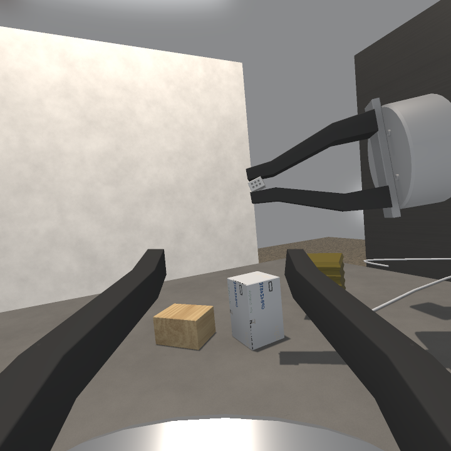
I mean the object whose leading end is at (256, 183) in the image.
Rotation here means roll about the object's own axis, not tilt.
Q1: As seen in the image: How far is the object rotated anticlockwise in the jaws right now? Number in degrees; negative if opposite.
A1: 15
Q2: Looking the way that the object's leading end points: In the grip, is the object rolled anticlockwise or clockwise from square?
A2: Clockwise
